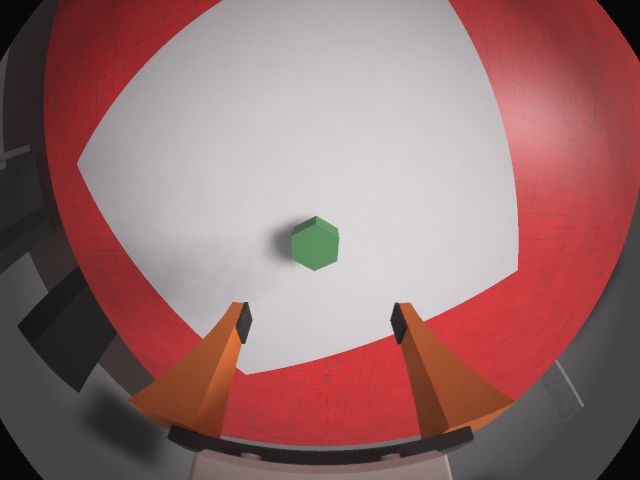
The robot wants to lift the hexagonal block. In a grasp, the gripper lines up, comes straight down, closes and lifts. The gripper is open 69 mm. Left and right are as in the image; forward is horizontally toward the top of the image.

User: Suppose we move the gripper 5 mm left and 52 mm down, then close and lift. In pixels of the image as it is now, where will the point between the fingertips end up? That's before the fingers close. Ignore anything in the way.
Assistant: [313, 257]

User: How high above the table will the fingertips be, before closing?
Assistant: 27 mm

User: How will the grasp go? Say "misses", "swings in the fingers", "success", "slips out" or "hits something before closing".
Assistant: misses
